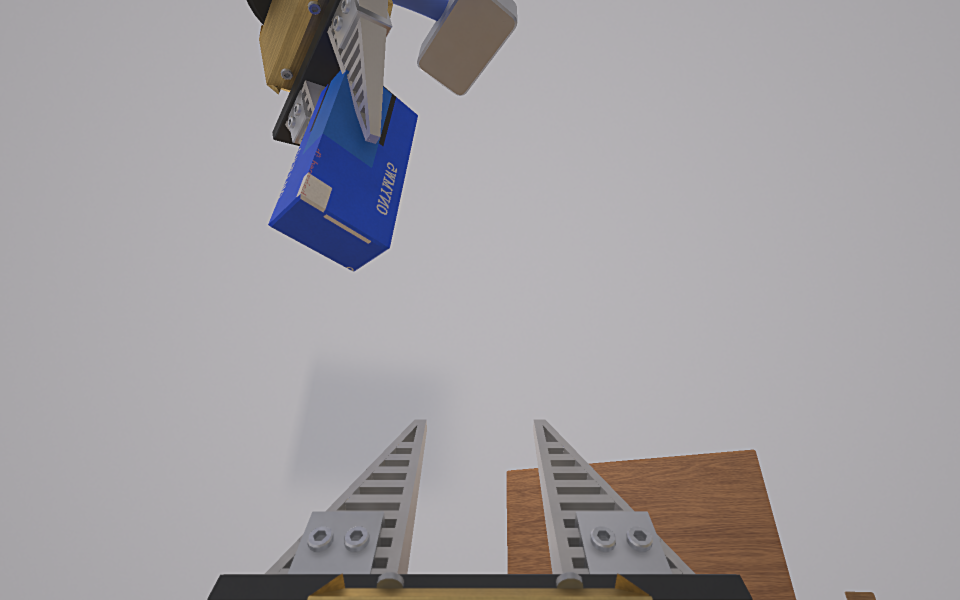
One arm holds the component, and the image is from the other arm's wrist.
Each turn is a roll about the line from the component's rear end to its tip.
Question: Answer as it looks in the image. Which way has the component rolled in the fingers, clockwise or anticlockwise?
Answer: clockwise
